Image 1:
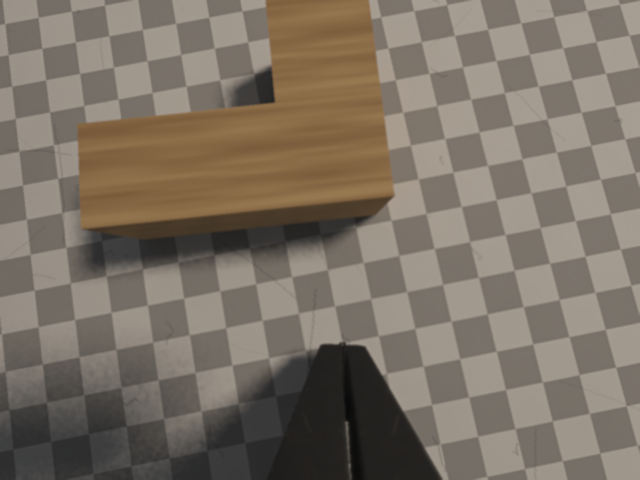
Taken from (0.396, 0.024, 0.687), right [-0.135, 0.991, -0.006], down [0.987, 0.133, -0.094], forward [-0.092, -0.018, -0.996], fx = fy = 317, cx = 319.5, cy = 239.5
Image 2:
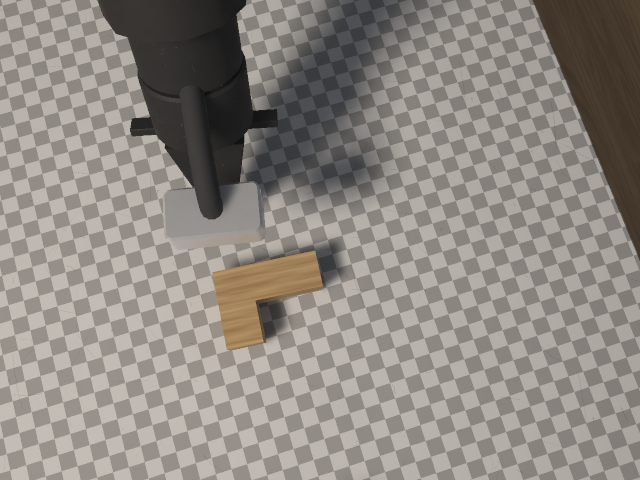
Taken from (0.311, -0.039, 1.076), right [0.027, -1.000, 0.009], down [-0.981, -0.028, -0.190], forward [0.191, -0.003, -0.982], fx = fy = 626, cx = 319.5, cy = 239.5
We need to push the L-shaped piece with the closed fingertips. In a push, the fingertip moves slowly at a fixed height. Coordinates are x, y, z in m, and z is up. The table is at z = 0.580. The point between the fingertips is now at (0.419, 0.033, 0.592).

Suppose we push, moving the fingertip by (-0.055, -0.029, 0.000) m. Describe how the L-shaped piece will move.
It slides along with almost no turn.

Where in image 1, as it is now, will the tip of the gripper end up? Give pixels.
(269, 156)
